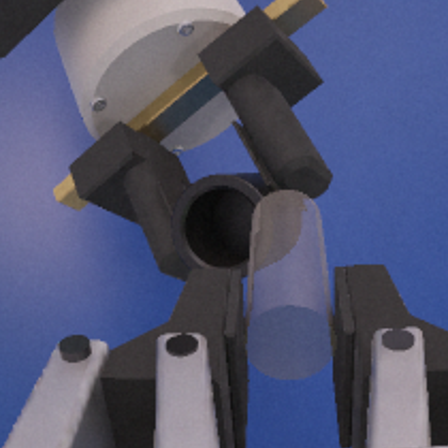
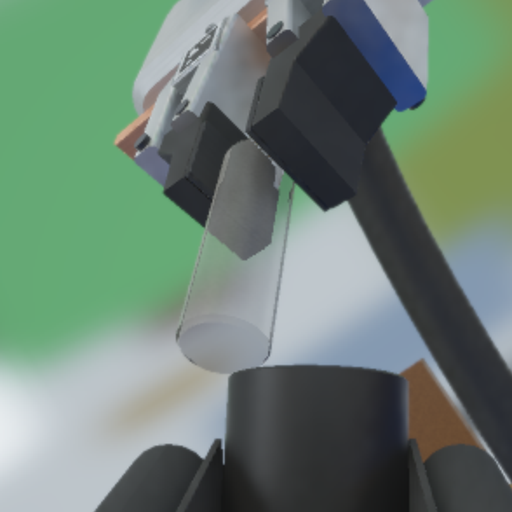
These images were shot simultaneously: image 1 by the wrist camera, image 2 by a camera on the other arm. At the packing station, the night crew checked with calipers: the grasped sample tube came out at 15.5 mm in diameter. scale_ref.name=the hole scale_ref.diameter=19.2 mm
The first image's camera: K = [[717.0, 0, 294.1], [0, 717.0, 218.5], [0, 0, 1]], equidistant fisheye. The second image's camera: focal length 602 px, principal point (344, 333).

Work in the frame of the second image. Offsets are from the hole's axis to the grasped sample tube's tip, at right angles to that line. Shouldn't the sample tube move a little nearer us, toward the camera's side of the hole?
Yes
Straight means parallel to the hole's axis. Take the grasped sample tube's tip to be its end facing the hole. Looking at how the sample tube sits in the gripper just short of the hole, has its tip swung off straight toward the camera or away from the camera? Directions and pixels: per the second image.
Its tip has swung 26° toward the camera.
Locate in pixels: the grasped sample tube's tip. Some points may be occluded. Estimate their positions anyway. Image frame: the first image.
(286, 219)
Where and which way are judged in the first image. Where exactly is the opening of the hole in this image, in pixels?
(220, 228)
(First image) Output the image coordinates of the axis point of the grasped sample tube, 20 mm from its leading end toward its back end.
(287, 263)
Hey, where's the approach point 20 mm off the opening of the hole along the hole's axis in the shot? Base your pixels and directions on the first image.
(188, 236)
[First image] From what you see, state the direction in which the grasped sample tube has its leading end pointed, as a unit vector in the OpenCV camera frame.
[-0.02, -0.44, 0.90]
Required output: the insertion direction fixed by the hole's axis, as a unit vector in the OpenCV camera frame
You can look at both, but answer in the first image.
[0.24, -0.07, 0.97]
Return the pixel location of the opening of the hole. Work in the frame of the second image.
(318, 379)
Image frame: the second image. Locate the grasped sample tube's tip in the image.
(222, 349)
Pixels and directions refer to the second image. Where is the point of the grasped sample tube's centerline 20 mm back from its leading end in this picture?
(240, 262)
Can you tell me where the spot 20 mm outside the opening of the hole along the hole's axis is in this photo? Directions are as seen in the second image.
(321, 249)
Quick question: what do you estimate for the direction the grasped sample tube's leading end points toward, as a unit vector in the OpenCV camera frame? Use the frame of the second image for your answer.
[-0.04, 0.78, -0.62]
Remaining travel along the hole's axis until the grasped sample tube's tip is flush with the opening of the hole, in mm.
5.8 mm
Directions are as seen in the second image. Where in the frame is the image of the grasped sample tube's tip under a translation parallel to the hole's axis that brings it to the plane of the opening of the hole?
(220, 385)
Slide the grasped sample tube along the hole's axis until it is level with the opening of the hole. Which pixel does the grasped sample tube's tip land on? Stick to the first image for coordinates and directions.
(292, 217)
